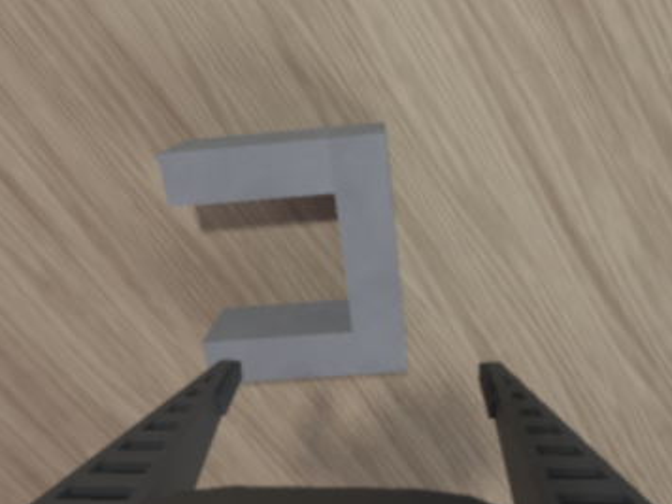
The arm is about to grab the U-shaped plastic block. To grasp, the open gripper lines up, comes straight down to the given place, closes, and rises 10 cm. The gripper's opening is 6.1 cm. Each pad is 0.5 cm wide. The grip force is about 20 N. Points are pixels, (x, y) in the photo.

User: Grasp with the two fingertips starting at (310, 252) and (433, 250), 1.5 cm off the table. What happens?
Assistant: It's held firmly, and lifts cleanly.
